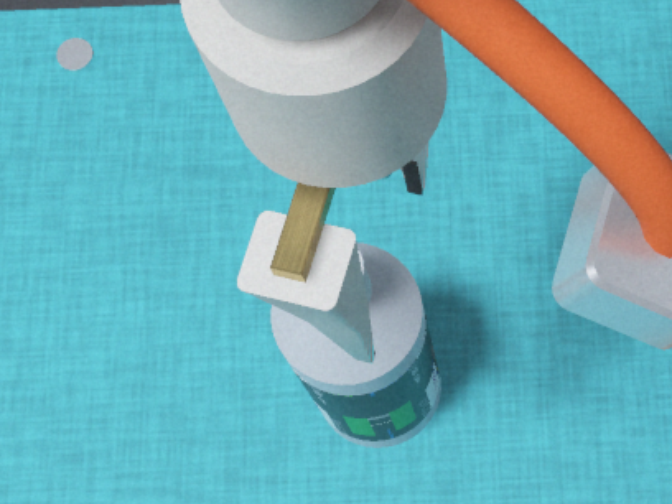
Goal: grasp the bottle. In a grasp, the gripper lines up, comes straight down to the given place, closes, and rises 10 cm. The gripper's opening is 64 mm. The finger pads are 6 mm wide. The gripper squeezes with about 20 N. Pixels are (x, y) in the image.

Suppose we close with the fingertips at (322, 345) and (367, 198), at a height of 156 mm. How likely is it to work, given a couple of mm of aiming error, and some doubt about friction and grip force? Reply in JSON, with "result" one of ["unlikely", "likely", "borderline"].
{"result": "likely"}
